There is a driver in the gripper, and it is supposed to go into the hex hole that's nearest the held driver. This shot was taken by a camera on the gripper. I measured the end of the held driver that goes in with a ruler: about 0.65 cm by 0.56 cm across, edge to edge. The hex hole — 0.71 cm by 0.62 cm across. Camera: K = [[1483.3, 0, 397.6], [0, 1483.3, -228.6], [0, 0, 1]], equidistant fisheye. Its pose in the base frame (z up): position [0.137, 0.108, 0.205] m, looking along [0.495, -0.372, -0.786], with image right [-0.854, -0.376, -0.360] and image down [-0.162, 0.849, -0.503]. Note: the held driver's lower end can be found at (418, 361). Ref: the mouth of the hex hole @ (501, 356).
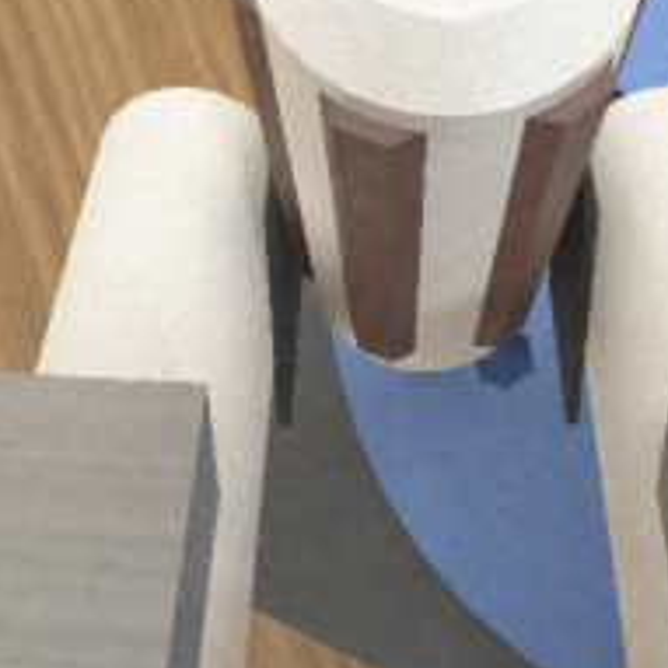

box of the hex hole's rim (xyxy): [472, 326, 531, 387]
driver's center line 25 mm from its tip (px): (422, 309)
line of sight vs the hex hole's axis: 20°
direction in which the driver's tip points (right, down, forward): [0.00, 0.55, 0.83]
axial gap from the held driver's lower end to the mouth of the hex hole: 3.2 mm
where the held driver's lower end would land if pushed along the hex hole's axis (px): (429, 365)
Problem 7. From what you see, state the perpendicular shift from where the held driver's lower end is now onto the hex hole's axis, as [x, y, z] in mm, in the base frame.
[-7.3, -3.6, 0.0]
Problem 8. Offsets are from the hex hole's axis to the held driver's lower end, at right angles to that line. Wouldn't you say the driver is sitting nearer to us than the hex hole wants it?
No
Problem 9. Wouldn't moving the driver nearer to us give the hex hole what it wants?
Yes
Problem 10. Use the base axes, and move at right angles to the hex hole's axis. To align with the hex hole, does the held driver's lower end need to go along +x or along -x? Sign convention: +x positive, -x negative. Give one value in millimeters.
-7.3
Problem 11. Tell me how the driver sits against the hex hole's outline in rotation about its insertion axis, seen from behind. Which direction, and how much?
Counterclockwise, 24 degrees
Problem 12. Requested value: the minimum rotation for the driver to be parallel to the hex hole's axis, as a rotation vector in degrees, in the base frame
[-9, 19, 0]
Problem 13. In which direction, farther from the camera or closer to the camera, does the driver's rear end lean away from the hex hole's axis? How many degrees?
18° closer
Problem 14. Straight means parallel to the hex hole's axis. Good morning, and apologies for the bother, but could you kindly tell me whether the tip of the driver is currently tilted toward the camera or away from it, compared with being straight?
Away
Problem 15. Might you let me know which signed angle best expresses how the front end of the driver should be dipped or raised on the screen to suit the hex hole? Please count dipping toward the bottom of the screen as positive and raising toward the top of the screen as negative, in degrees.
-11°
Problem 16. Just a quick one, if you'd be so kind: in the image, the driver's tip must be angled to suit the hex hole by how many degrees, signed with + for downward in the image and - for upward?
-11°
